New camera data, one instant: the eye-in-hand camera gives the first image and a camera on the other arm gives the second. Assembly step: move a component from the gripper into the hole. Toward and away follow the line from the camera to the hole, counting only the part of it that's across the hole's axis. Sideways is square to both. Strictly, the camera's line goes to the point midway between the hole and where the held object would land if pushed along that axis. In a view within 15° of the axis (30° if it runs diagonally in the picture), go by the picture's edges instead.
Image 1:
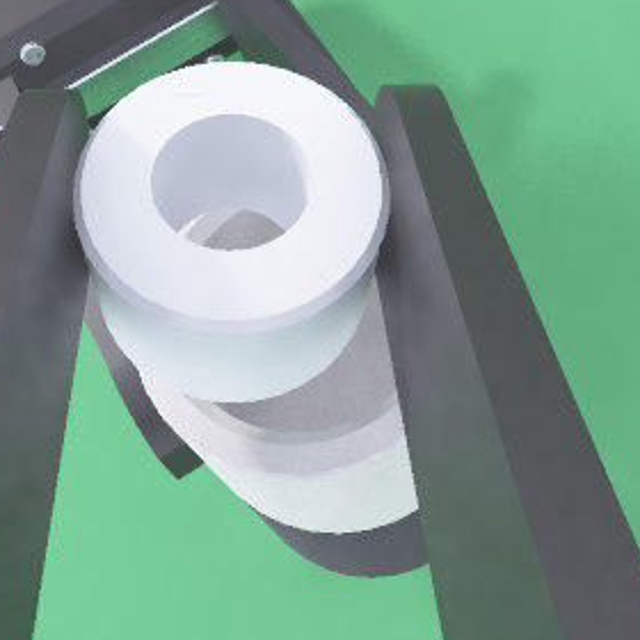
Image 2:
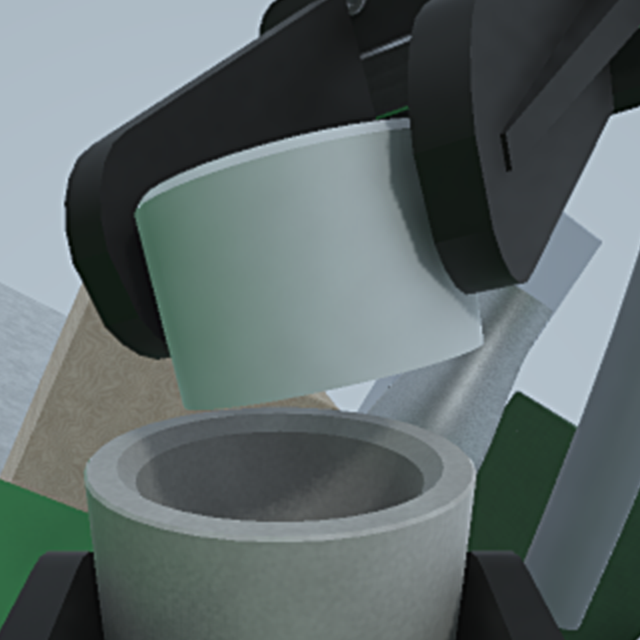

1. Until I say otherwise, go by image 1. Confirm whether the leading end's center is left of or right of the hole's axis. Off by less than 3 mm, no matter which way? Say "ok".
Left

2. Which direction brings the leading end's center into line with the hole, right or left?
Right

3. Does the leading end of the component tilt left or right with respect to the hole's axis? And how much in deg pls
Left, 12.9 deg

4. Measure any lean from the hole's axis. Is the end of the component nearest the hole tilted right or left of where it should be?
left

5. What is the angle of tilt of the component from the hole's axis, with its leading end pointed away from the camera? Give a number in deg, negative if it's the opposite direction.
7.4

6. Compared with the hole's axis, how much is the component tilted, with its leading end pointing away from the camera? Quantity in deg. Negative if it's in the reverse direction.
7.4
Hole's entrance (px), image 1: [296, 294]
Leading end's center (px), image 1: [232, 267]
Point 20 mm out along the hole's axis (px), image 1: [260, 216]
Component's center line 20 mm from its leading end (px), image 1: [231, 180]
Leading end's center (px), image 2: [329, 373]
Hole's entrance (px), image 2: [279, 457]
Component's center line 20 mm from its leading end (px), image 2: [292, 173]
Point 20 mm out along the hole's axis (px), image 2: [279, 276]
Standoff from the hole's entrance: 10 mm
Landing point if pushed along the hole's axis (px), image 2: [327, 463]
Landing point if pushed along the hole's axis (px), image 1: [252, 304]
